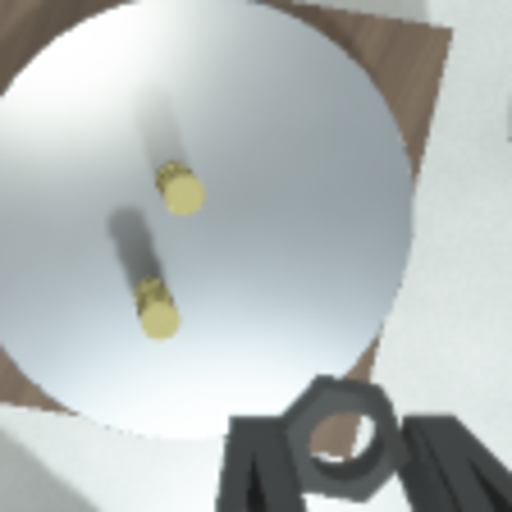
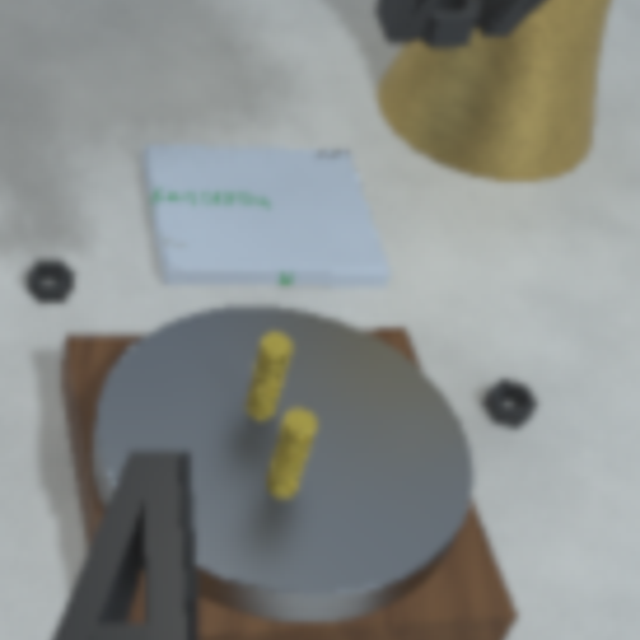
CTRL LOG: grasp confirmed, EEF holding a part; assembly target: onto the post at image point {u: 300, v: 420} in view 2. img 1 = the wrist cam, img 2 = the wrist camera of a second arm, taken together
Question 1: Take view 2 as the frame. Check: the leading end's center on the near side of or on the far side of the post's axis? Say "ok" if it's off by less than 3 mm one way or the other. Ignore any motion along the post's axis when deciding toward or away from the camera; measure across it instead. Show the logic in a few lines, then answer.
View 2: leading end at (439, 30), post at (300, 420)
View 1: leading end at (337, 428), post at (160, 321)
Let g be the gap along the axis, d the offset away from view 2's camera, and s the offset to the right in view 2
s ≈ 2.9 mm
In view 2 it looks 59.9 mm out along the axis: 0.69 g + 0.72 d - 0.01 s = 59.9
In view 1 it looks 14.2 mm out along the axis: 0.26 g - 0.56 d + 0.79 s = 14.2
Solving: g = 73.5 mm, d = 12.8 mm
So: far side
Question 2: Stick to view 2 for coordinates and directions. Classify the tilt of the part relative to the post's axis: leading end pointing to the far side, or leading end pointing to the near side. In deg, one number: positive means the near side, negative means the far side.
-2
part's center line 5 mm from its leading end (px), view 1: (346, 446)
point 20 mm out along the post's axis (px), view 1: (173, 358)
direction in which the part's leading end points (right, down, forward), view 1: [0.08, -0.24, 0.97]
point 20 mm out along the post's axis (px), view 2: (324, 339)
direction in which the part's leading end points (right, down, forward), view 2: [-0.05, 0.69, 0.72]
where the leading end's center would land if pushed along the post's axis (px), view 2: (330, 377)
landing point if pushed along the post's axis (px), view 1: (227, 265)
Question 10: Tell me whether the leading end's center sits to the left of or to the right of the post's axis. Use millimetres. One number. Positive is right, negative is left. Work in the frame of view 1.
9.5
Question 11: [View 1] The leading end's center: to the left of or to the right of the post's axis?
right
